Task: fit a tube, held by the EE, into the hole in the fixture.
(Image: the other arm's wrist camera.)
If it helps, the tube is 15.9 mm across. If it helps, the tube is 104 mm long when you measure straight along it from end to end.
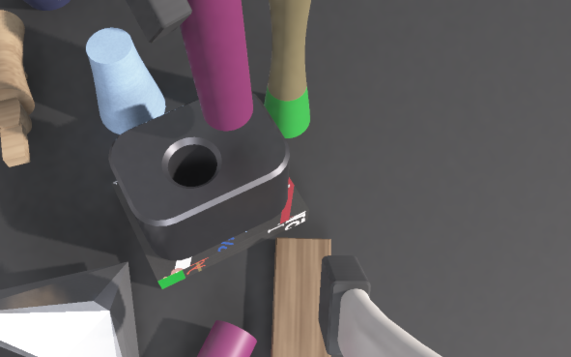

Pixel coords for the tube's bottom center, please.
[227, 109]
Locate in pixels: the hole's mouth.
[191, 162]
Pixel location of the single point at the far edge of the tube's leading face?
[223, 88]
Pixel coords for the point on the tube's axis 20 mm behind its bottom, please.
[219, 62]
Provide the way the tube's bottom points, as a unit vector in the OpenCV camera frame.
[0.08, 0.30, 0.95]
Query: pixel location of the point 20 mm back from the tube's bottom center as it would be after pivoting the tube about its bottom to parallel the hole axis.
[221, 60]
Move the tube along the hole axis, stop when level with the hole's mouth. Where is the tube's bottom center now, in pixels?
[230, 132]
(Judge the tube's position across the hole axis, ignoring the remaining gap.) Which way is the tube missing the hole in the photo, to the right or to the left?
It's missing it to the right.
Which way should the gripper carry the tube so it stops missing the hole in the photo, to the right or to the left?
It should carry it to the left.
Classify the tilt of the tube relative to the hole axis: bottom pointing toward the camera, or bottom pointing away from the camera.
Away
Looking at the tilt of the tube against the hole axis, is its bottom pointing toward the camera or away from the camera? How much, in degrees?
Away, 2.1°
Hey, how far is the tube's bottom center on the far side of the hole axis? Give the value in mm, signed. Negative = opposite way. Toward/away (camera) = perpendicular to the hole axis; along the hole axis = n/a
8.8
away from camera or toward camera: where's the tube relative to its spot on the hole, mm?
away from camera, 8.8 mm
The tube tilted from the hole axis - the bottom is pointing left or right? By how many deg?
Right, 2.4°
